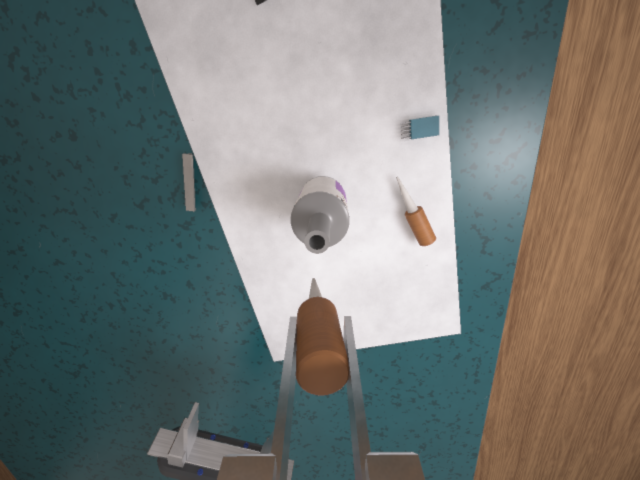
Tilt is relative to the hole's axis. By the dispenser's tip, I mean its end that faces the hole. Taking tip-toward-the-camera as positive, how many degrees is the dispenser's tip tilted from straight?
-7 degrees
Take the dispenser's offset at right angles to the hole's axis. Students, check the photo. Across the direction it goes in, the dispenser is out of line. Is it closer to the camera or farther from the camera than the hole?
Farther
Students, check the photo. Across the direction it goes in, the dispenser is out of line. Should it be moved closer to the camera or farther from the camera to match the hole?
Closer
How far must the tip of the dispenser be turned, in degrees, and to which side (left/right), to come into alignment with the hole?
5 degrees, right
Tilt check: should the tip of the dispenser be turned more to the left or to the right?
right
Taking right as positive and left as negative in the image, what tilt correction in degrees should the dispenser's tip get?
5°
